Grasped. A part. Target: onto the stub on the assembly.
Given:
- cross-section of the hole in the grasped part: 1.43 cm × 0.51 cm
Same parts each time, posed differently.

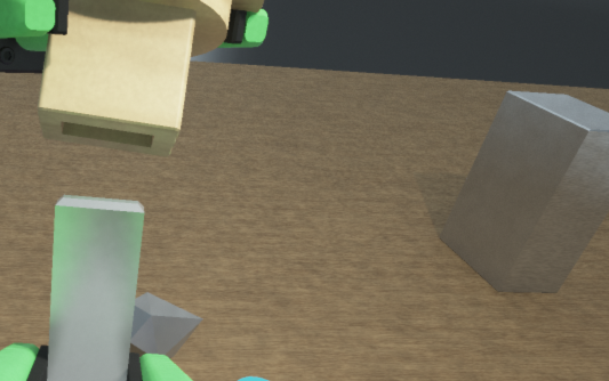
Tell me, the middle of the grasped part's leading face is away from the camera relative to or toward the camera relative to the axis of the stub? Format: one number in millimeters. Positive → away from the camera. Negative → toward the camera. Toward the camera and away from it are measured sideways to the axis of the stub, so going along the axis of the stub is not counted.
+7.4

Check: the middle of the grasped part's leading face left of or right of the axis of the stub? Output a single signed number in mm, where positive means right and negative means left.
+0.2

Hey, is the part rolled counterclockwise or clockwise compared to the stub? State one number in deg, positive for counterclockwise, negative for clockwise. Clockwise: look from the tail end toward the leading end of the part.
+1
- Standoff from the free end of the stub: 8.5 mm

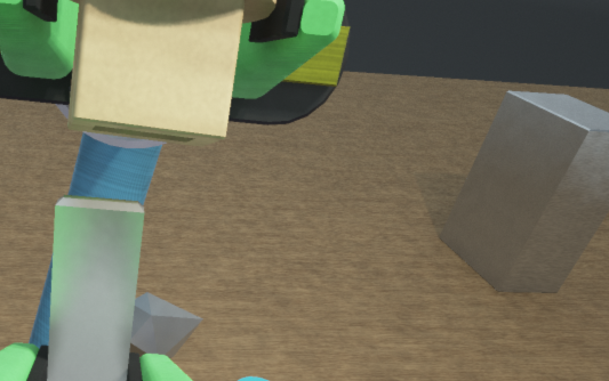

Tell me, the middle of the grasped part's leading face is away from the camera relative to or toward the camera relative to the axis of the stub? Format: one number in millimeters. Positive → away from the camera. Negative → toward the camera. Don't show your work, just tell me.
0.0

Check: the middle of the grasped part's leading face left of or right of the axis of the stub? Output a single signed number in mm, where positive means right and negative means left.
+5.3

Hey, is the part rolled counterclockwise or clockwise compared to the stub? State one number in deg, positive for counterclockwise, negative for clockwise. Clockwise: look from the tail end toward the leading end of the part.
+7
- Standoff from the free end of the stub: 9.8 mm

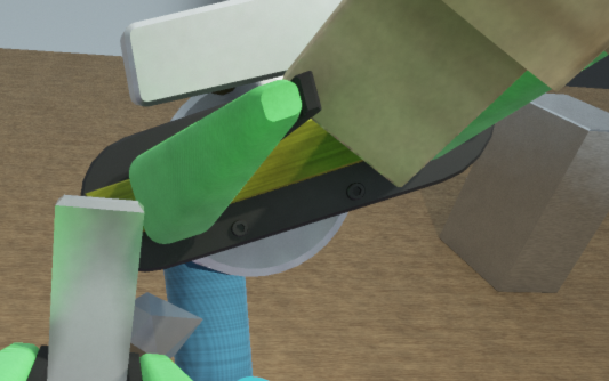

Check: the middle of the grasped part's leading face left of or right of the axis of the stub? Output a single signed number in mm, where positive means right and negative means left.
+32.4

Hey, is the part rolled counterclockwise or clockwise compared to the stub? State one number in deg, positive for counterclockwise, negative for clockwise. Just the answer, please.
-14
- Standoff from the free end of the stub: 13.0 mm

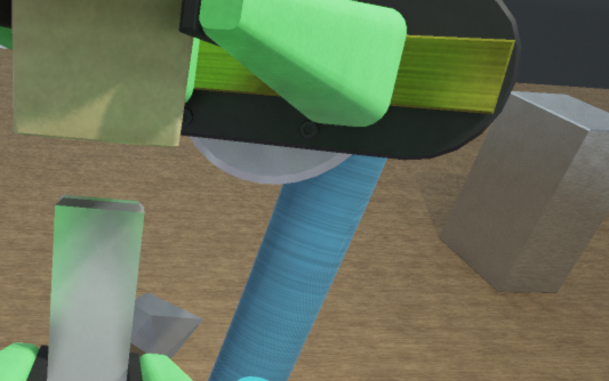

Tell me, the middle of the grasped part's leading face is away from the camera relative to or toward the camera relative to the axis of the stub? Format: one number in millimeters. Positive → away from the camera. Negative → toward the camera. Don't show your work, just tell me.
-5.4

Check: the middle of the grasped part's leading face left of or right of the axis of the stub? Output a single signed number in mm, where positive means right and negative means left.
-1.2

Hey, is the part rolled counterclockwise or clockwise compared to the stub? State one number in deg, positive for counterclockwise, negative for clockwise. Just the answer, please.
0
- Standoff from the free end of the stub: 10.6 mm

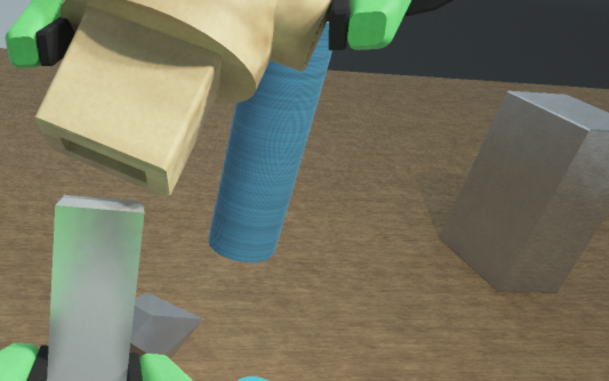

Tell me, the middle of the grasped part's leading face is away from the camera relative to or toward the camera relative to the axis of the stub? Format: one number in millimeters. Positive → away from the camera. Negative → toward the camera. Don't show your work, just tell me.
+3.2

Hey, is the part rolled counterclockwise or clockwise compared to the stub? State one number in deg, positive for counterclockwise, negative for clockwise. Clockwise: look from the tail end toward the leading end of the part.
-15
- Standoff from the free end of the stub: 5.3 mm

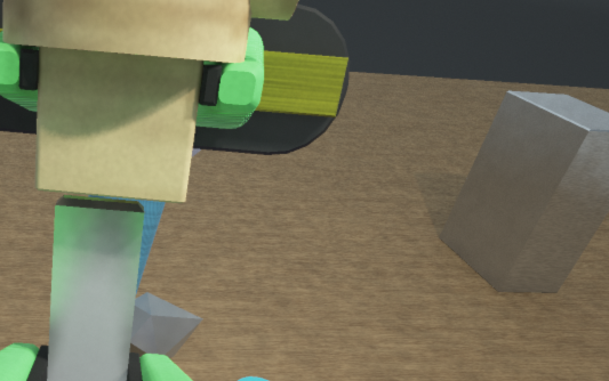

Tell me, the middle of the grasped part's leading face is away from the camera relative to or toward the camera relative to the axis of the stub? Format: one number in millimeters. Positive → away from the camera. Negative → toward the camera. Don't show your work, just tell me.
-0.6

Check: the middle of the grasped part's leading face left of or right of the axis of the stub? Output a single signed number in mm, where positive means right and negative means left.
+1.5

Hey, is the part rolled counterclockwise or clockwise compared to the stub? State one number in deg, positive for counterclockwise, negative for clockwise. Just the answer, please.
-2
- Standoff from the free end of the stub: 1.8 mm

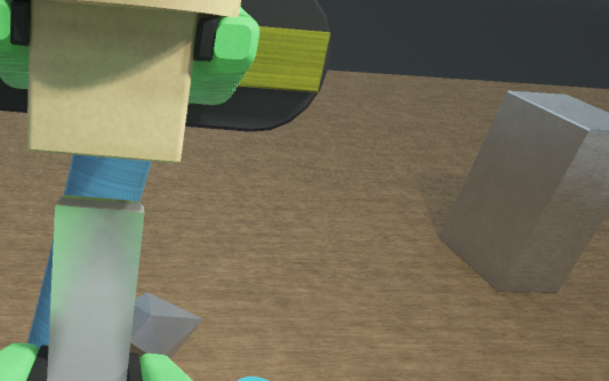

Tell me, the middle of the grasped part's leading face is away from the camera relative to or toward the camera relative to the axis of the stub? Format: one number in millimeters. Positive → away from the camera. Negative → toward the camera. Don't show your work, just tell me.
0.0

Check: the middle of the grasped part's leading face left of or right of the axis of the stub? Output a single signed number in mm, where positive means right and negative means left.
0.0

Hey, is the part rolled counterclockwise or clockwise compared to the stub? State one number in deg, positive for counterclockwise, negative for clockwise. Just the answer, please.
0
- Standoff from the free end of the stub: 7.0 mm

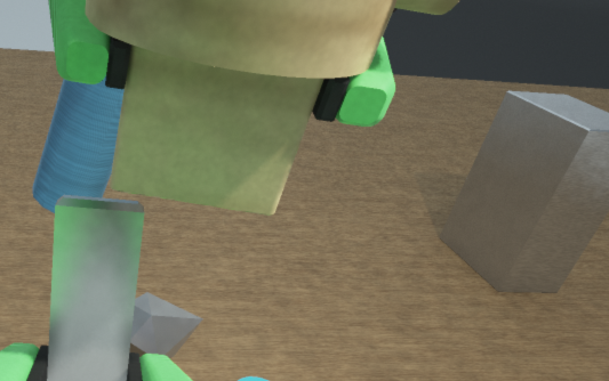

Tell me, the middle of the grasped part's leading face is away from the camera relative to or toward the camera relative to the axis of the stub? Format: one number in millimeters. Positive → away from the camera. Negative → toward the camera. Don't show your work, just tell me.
-8.5

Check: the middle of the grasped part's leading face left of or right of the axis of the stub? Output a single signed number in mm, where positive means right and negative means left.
+12.4

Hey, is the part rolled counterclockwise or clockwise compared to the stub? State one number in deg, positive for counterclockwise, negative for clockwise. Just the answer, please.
-1
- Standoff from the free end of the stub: 5.3 mm
